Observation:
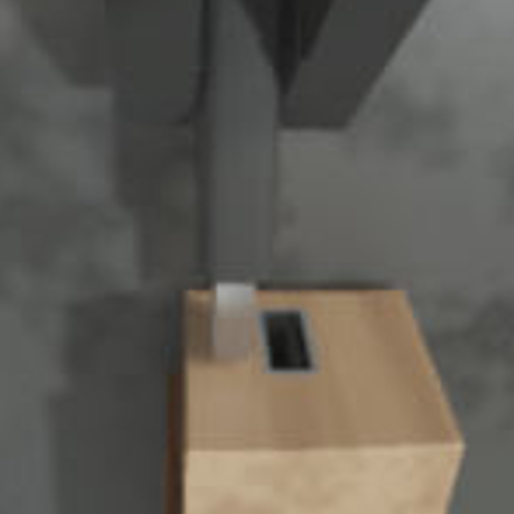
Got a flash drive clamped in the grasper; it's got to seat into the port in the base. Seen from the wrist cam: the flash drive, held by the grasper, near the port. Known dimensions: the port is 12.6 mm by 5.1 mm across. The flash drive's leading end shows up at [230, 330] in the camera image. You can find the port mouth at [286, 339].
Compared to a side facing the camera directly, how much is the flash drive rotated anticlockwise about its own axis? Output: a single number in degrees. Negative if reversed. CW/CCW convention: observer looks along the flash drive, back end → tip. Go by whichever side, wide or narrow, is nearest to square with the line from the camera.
4
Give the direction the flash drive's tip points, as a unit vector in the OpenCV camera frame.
[0.00, 0.92, 0.39]
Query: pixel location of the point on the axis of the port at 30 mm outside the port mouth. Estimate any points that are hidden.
[306, 116]
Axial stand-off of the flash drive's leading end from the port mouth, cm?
0.2 cm
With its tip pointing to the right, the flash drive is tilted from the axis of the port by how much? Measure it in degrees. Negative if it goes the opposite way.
1
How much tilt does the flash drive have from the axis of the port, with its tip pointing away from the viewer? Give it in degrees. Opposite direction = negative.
2
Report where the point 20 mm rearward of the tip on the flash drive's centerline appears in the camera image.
[234, 187]
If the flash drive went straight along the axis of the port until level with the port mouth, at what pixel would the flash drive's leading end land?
[229, 342]
